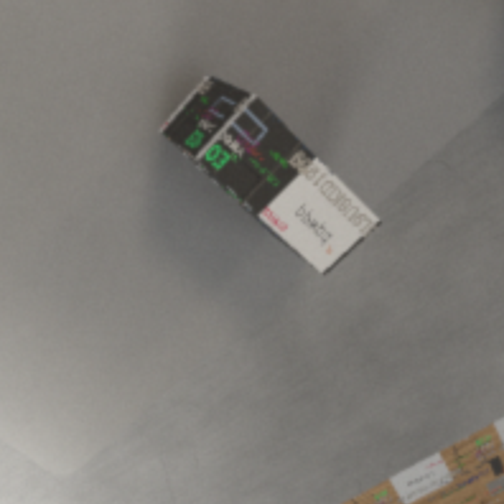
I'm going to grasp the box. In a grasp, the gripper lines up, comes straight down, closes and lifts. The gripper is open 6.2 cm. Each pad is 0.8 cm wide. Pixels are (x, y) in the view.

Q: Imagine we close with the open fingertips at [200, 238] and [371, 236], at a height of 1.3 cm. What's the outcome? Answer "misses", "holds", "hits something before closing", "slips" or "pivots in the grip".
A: slips
